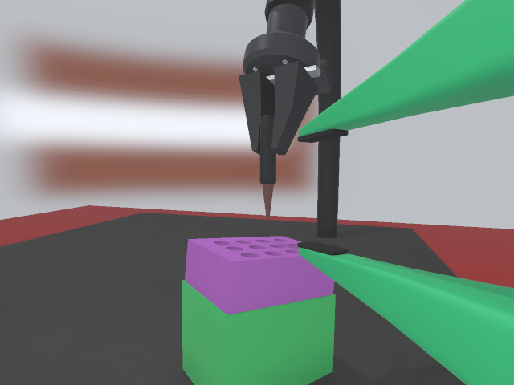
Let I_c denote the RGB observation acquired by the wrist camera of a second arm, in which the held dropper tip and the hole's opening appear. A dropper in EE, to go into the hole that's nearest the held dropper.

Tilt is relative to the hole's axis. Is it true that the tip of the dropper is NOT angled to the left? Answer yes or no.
yes
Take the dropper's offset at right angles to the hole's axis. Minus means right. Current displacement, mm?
-3 mm
